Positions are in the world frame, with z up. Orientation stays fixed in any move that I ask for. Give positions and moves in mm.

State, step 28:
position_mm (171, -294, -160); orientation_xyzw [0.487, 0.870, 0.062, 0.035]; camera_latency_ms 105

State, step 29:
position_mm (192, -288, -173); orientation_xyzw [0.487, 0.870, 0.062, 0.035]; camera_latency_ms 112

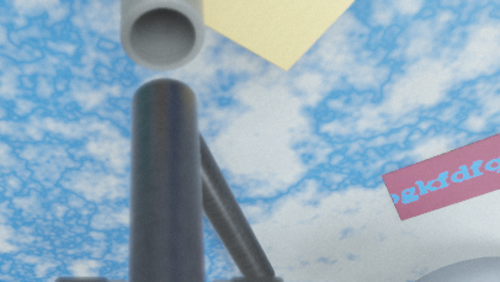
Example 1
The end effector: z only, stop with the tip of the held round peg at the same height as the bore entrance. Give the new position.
(192, -288, -183)

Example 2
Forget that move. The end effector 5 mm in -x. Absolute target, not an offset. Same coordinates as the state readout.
(187, -288, -173)
